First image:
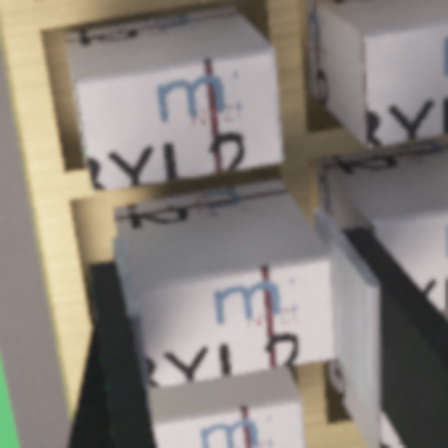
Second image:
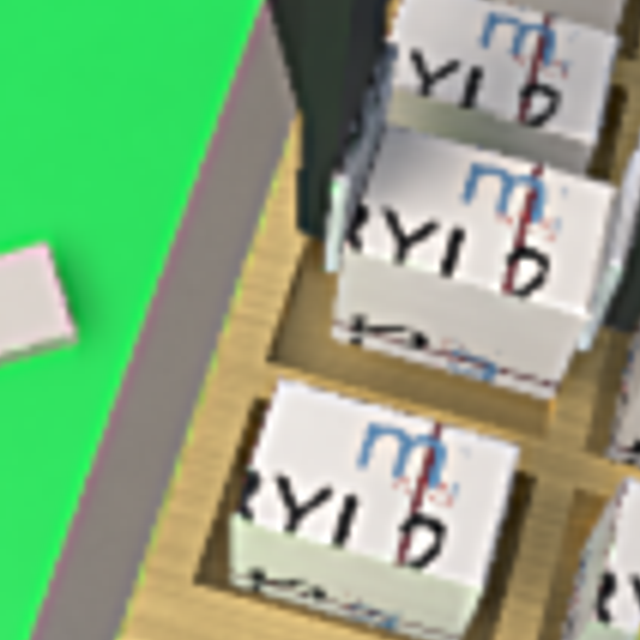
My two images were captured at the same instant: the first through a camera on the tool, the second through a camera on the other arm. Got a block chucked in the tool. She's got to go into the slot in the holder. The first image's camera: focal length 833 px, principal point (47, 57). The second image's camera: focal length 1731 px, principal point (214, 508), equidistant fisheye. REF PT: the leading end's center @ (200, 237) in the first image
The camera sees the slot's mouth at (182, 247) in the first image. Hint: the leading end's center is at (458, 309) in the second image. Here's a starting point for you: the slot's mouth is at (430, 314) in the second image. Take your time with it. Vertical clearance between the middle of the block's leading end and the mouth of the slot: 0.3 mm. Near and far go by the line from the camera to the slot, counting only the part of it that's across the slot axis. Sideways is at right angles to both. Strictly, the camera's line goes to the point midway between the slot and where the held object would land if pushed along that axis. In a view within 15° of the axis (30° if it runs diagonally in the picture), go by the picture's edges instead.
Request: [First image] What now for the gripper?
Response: Move the block 3.4 mm to the left. Then slide it straight in.
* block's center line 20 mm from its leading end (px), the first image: (230, 309)
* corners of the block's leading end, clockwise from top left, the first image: (115, 207), (275, 181), (282, 265), (127, 290)
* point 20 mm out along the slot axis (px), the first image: (209, 319)
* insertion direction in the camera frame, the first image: [-0.04, -0.30, 0.95]
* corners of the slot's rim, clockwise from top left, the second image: (319, 195), (587, 269), (545, 441), (264, 362)
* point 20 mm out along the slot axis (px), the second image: (449, 233)
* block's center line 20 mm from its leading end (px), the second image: (479, 230)
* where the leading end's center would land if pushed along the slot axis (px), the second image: (457, 310)
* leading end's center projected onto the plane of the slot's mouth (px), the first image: (199, 236)
